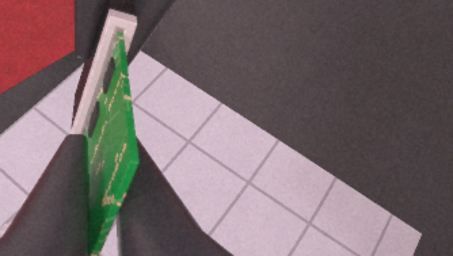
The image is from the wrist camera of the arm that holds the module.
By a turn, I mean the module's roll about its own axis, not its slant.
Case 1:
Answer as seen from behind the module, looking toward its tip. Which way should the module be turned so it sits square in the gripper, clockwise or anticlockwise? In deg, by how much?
18° anticlockwise
